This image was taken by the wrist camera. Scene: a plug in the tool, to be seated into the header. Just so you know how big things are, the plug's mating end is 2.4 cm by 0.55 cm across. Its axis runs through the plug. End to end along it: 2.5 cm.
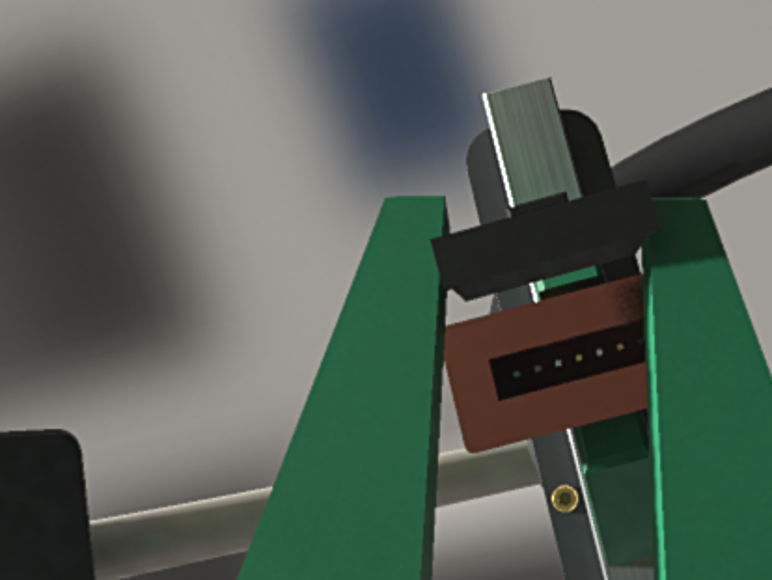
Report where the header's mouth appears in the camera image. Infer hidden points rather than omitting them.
(578, 357)
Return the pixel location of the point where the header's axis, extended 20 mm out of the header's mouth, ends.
(578, 355)
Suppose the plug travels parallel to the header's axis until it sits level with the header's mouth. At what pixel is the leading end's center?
(546, 262)
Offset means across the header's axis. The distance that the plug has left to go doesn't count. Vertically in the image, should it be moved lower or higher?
Lower
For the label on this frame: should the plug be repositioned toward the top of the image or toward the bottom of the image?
Bottom
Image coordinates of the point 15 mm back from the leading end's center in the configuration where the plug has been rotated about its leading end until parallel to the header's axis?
(541, 246)
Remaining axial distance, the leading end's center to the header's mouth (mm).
Can't tell exactly when looking along the axis: about 0 to 9 mm. A look from the side would settle it.
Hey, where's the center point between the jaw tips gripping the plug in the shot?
(545, 212)
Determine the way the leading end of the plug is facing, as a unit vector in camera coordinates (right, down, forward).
[-0.01, 0.18, 0.98]
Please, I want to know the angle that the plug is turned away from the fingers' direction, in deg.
71 degrees
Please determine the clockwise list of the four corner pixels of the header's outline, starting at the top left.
(488, 359), (658, 314), (669, 356), (498, 401)
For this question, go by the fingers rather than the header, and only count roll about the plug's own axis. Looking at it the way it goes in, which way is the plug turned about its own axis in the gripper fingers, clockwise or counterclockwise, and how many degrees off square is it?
16° counterclockwise
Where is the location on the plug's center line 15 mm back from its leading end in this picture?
(545, 245)
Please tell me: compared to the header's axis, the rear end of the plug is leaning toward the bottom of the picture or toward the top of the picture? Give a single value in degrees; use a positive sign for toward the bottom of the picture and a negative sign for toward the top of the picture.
0
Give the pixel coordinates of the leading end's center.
(545, 258)
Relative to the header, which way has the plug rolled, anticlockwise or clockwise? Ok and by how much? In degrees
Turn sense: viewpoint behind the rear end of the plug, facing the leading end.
anticlockwise, 1 degree
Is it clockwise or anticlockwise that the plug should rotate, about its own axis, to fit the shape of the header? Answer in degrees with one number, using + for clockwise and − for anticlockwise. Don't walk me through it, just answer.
1
